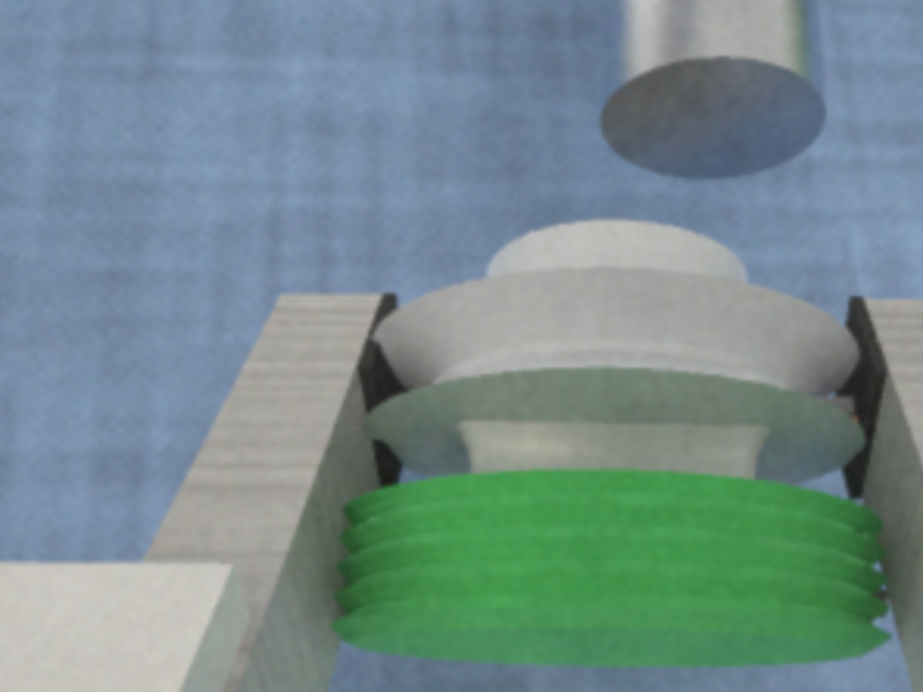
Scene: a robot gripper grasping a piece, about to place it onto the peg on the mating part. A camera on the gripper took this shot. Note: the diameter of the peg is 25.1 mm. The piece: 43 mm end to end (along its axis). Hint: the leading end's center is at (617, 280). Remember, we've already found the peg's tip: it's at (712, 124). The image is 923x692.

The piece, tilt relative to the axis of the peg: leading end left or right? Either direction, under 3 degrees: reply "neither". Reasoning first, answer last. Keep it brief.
Leading end at (617, 280)
30 mm back along its center line: (612, 528)
If it were straight, that would be at (615, 530)
The difference has a component of 2.8 px left
At about 9.06 px/mm, that's 2.8 / 9.06 = 0.3 mm
Its rear end leans asin(0.3 / 30) = 1° that way, so its leading end points right
Final answer: neither

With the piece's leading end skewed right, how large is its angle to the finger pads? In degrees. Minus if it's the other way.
1

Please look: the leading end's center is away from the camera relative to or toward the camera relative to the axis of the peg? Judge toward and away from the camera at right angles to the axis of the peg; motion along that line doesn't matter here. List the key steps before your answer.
Leading end at (617, 280), peg at (712, 124)
Gap along the axis ≈ 13.2 mm
Pushed straight on, it lands at (618, 182)
Its miss has a component of 56.1 px away from the camera
Scale that way ≈ 4.35 px/mm
Offset = 56.1 / 4.35 = 12.9 mm
Final answer: Away

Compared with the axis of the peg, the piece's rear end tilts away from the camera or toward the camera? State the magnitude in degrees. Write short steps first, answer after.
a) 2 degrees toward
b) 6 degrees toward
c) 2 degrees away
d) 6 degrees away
Leading end at (617, 280)
30 mm back along its center line: (612, 528)
If it were straight, that would be at (615, 530)
The difference has a component of 1.4 px toward the camera
At about 1.49 px/mm, that's 1.4 / 1.49 = 0.9 mm
Its rear end leans asin(0.9 / 30) = 2° that way, so its leading end points away from the camera
Final answer: a

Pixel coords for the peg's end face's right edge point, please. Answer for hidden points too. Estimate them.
(825, 122)

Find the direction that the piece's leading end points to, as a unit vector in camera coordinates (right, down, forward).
[0.02, -0.94, 0.34]

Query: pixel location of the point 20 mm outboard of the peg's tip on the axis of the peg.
(716, 290)

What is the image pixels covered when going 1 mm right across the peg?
9.0
